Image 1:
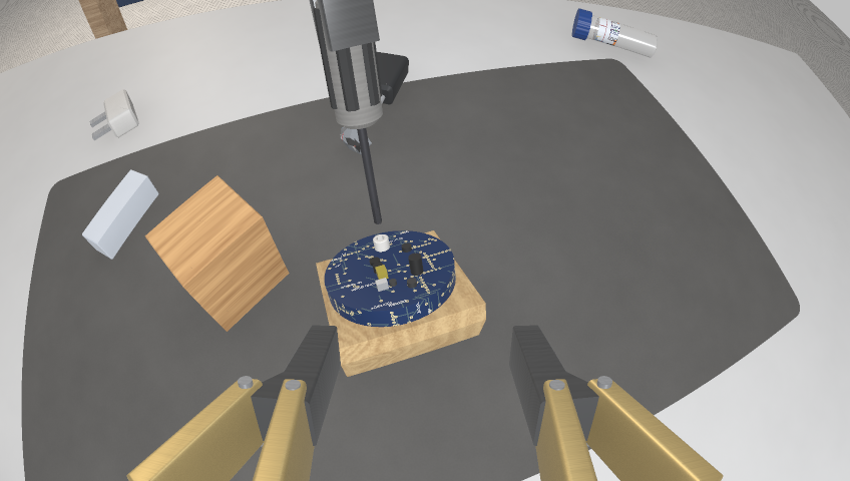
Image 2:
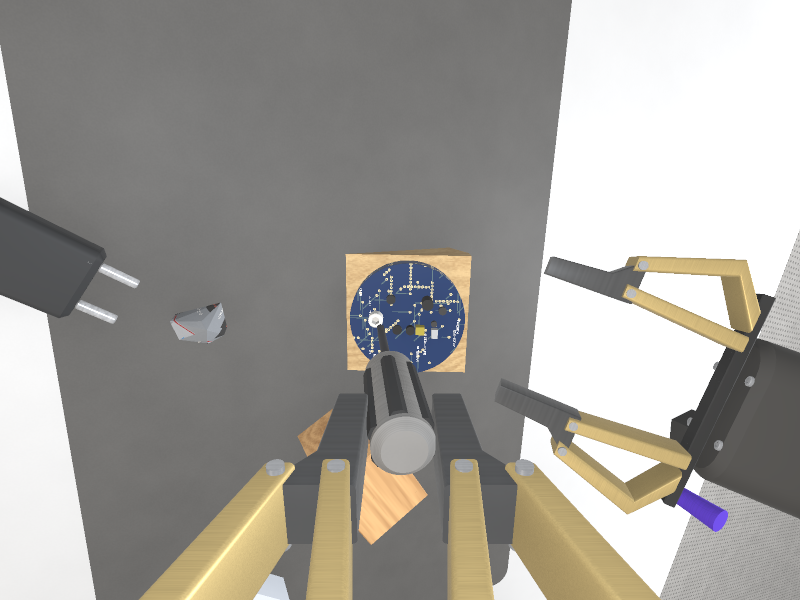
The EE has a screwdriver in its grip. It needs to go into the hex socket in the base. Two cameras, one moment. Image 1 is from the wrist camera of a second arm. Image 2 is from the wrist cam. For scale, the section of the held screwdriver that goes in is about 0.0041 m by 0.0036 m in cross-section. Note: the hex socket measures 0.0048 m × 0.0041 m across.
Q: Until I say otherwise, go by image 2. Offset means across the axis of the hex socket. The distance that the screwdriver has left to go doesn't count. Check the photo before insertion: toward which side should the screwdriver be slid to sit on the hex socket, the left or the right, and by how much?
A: The left, 3 mm
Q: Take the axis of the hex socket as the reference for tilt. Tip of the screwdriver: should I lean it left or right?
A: Right.
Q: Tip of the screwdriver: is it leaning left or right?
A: Left.
